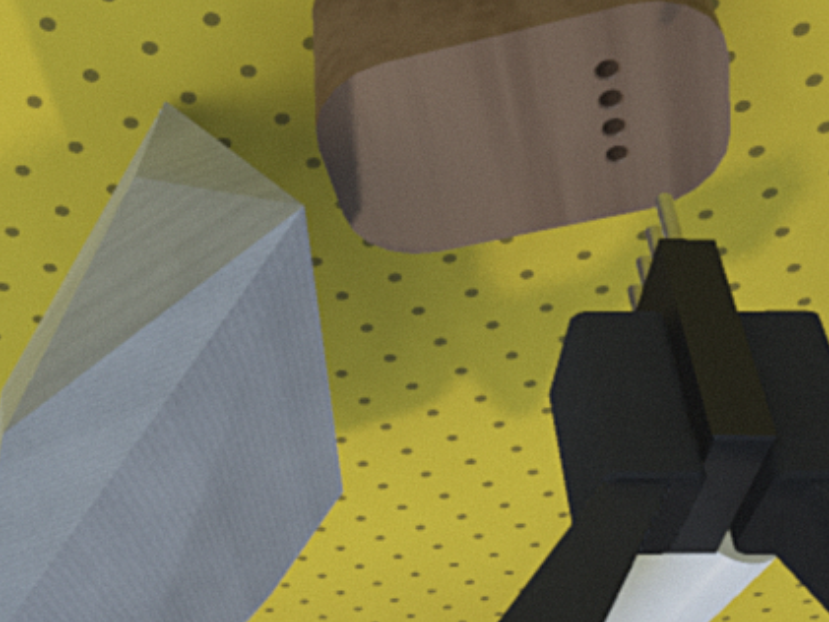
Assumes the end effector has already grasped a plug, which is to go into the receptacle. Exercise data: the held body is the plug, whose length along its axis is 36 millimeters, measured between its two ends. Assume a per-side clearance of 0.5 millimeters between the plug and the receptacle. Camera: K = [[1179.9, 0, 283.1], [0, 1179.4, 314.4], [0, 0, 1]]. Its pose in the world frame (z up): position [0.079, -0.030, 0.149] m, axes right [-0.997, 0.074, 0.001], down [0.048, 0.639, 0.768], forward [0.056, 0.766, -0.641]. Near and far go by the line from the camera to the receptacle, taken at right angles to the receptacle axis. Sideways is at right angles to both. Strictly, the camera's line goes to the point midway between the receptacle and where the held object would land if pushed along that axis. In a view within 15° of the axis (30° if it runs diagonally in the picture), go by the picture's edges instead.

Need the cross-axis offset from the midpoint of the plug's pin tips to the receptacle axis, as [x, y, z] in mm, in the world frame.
[0.1, -0.4, 0.0]
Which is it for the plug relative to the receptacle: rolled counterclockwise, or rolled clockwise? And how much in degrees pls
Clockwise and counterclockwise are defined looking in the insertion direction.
16.6° clockwise
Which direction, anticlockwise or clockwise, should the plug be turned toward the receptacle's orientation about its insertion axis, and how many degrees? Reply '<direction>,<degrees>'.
anticlockwise,16.6
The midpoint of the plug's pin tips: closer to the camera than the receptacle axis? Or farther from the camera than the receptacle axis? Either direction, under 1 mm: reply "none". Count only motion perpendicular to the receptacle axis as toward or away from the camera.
none
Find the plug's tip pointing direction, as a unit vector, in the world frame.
[-0.02, 0.04, -1.00]
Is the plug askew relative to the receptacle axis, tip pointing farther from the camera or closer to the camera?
farther
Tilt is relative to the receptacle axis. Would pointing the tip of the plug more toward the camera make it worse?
No
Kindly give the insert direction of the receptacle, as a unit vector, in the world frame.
[0.00, 0.00, -1.00]
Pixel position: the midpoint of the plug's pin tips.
(648, 246)
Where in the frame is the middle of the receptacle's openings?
(612, 114)
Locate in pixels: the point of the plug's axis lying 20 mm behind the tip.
(682, 375)
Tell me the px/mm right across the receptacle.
7.9
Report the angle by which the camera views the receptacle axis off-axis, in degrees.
42.8
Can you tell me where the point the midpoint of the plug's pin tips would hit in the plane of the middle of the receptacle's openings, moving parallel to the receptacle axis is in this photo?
(613, 116)
